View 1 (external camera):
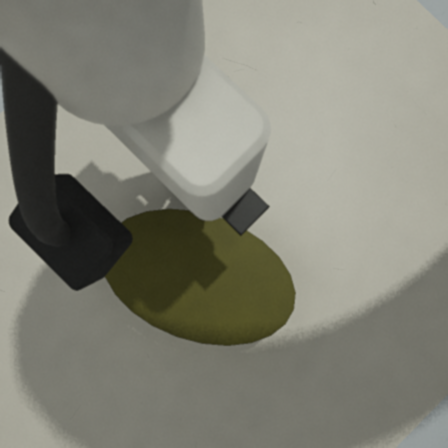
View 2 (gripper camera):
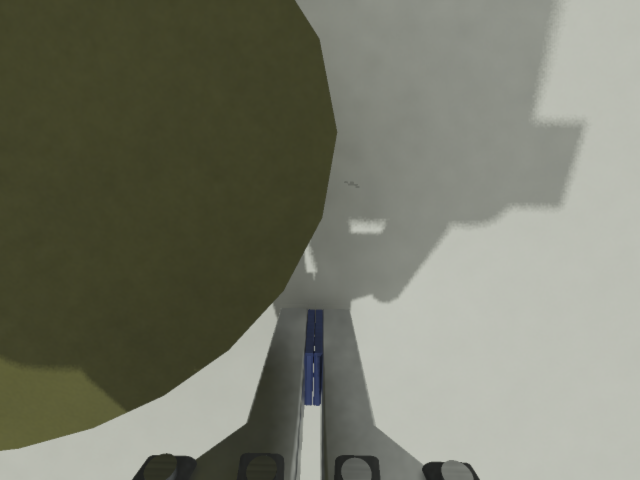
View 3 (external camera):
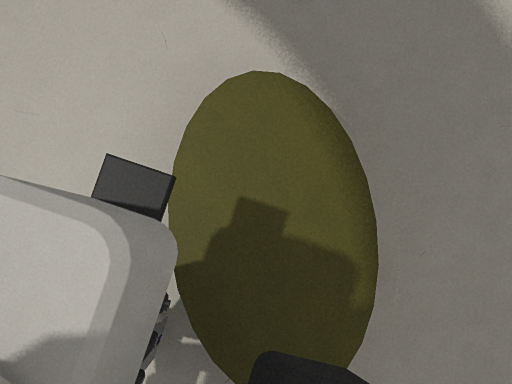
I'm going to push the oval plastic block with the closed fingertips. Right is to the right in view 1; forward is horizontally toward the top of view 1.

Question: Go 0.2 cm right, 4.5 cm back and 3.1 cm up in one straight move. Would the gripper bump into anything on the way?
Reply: Yes.
